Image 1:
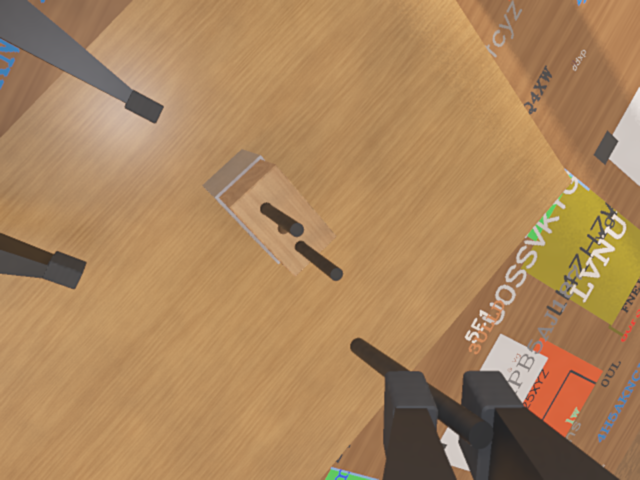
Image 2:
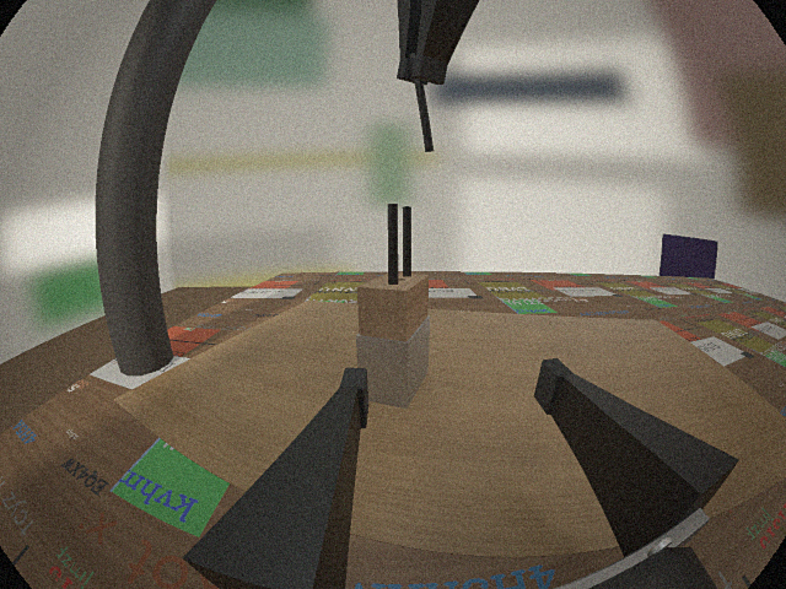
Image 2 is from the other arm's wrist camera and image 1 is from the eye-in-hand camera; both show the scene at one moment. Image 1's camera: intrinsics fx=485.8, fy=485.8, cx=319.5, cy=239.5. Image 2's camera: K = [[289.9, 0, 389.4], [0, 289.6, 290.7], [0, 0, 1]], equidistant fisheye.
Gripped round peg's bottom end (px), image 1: [357, 345]
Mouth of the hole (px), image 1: [283, 228]
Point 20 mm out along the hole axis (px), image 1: [297, 238]
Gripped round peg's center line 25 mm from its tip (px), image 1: [389, 368]
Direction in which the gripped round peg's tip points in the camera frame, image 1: [-0.28, -0.05, 0.96]
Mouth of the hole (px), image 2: [400, 279]
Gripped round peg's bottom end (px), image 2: [429, 151]
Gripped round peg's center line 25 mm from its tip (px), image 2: [424, 114]
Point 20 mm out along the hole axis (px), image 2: [400, 246]
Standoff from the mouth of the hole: 8.01 cm
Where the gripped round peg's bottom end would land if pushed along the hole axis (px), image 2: [430, 276]
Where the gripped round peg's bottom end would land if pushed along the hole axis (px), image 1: [285, 273]

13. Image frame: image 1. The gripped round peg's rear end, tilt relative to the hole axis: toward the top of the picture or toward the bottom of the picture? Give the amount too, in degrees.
11° up

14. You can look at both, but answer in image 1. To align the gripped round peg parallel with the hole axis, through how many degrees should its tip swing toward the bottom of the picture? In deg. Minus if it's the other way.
-11

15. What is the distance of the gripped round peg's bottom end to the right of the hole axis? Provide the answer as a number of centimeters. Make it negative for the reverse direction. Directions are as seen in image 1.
0.05

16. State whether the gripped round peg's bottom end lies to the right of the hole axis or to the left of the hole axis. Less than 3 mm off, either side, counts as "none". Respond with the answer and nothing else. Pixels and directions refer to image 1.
none

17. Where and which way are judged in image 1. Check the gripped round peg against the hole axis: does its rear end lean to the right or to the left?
Left

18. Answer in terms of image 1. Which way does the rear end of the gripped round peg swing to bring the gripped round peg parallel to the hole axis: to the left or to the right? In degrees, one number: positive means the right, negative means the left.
5

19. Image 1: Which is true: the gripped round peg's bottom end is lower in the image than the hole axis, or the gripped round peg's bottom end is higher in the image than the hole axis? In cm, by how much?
2.24 cm lower

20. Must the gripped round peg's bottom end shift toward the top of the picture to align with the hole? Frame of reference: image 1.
Yes

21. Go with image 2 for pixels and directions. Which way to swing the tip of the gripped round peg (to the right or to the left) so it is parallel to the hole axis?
Left

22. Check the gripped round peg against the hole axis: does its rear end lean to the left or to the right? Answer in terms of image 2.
Left
